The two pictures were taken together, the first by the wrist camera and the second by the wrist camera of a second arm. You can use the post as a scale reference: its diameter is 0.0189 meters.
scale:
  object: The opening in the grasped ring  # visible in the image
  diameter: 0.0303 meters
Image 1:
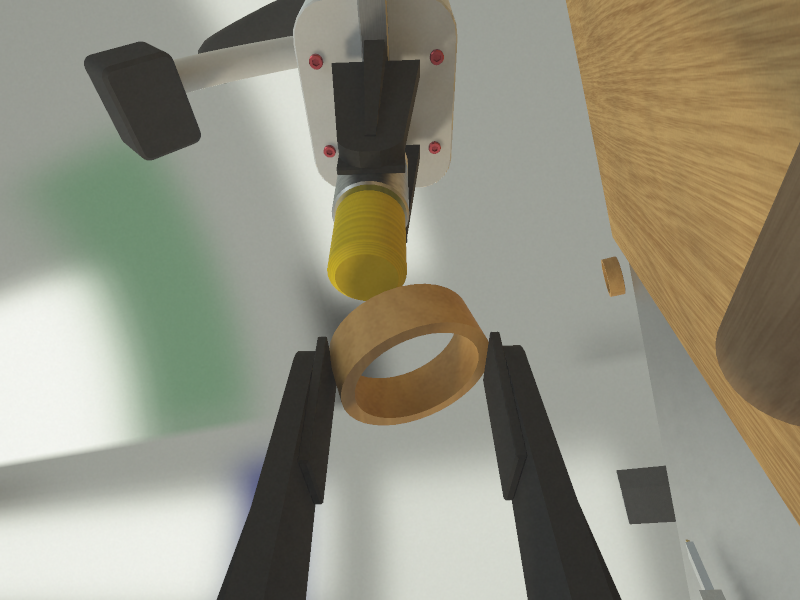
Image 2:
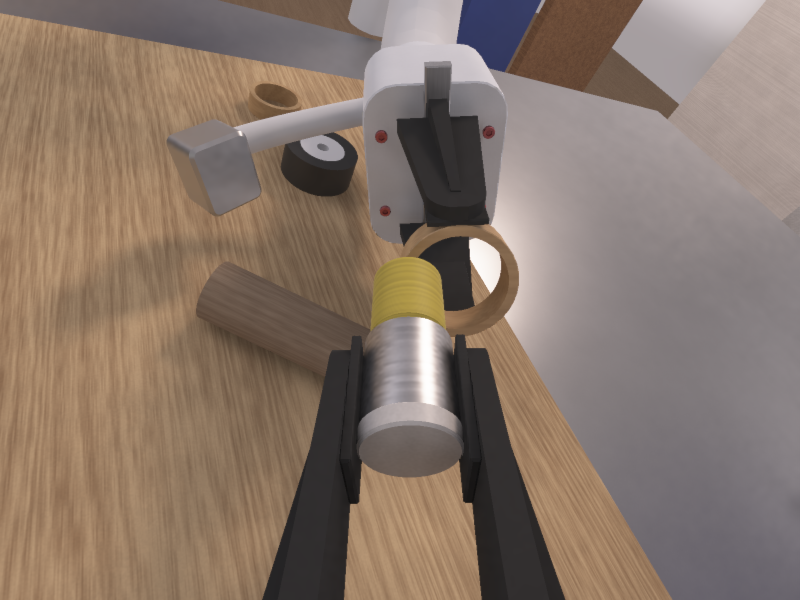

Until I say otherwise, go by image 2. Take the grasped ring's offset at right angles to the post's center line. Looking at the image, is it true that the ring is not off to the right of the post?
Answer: No

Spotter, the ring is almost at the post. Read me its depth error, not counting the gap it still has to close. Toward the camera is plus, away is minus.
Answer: -8.7 mm

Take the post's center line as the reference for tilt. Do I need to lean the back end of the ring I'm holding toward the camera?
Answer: Yes.

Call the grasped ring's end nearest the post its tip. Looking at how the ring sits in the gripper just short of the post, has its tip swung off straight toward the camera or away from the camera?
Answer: Its tip has swung 18° toward the camera.

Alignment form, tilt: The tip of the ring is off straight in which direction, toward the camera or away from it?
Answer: The tip is off straight by 18° toward the camera.
